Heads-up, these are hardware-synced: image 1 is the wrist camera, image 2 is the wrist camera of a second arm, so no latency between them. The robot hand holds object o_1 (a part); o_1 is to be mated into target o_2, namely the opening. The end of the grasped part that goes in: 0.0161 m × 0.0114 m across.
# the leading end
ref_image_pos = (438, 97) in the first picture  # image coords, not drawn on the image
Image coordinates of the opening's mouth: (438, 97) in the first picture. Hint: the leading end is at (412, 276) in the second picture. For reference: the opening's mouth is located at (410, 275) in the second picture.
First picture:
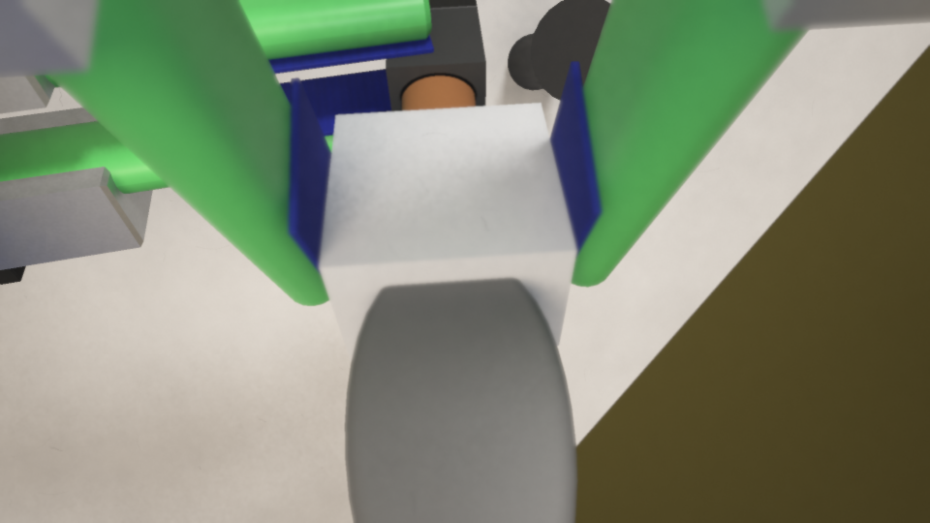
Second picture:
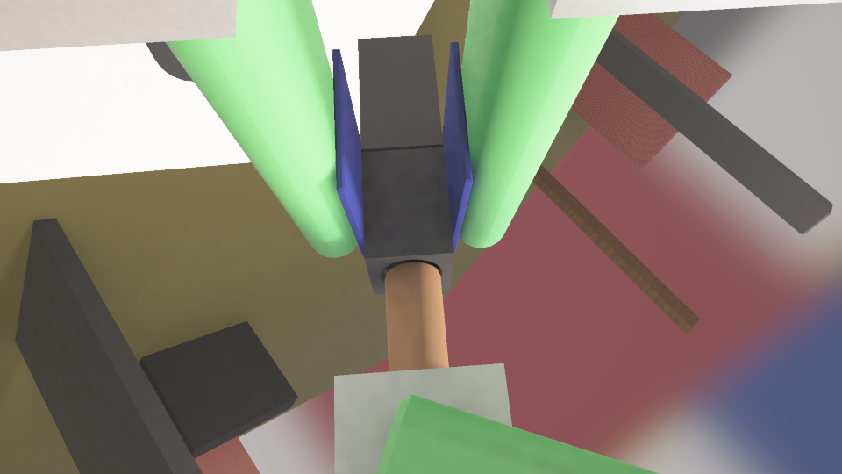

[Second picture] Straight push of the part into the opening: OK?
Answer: Yes. It's lined up and straight, so guide it straight in.

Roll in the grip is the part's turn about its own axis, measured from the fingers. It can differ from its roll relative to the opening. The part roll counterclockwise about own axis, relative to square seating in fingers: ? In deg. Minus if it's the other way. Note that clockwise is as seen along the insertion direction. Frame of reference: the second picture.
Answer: 0
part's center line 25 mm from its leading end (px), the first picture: (443, 173)
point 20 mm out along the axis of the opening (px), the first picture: (442, 157)
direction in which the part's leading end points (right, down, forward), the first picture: [-0.07, -0.77, 0.63]
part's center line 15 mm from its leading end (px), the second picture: (417, 349)
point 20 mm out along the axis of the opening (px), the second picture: (417, 375)
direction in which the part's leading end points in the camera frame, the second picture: [-0.07, -0.91, 0.41]
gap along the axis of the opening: 0.2 mm
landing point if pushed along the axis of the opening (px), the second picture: (412, 275)
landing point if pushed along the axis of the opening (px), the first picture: (438, 96)
